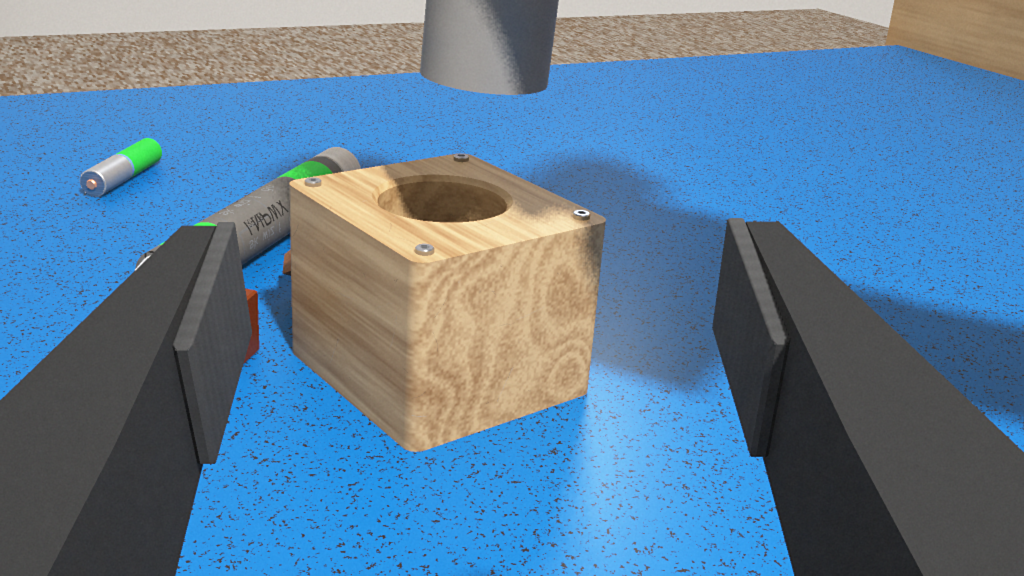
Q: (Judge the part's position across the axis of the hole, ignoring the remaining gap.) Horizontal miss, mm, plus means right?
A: 8.8 mm
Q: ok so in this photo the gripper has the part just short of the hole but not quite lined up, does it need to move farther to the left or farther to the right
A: farther to the left
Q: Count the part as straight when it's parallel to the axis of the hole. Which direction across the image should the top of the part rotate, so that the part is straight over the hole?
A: Left
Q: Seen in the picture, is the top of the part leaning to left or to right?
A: right
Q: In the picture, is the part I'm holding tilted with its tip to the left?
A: Yes
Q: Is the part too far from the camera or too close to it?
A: Too close to the camera, by 5.4 mm.
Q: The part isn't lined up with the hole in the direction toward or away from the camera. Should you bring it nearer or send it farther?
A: Farther
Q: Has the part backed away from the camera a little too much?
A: No
